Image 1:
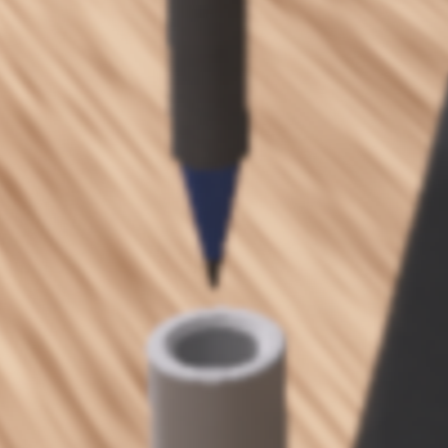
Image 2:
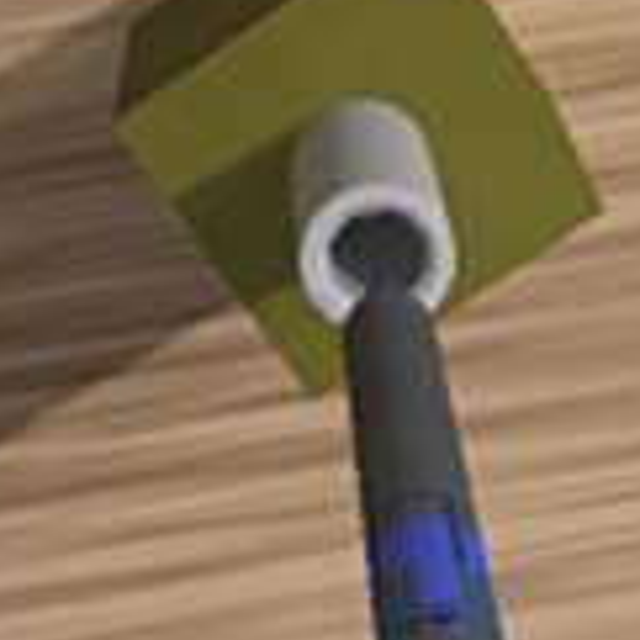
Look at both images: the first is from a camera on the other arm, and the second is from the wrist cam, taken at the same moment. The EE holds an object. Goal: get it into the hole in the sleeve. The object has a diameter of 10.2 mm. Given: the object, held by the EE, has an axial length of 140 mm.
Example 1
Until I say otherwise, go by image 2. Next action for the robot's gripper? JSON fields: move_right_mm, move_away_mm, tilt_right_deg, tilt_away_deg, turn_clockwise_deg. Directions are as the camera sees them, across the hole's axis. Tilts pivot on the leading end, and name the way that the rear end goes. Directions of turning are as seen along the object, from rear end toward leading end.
{"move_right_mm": 0.1, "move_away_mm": 0.1, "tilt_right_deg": 0, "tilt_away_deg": 0, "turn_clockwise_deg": 0}
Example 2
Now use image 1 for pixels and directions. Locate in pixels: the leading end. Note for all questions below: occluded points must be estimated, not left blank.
(214, 288)
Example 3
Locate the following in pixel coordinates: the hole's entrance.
(216, 341)
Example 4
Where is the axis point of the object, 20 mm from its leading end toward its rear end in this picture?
(210, 150)
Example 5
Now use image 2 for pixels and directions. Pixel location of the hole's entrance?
(376, 261)
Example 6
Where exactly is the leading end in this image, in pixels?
(379, 280)
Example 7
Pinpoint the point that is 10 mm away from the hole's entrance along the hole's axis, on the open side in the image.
(381, 286)
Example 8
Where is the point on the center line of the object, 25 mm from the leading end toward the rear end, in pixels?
(390, 350)
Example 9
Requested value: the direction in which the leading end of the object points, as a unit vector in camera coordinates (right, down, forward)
[0.00, -0.39, 0.92]
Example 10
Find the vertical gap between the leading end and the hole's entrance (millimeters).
8 mm
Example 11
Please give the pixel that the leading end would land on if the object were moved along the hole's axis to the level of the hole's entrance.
(375, 260)
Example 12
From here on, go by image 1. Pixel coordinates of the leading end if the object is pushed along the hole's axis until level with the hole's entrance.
(215, 342)
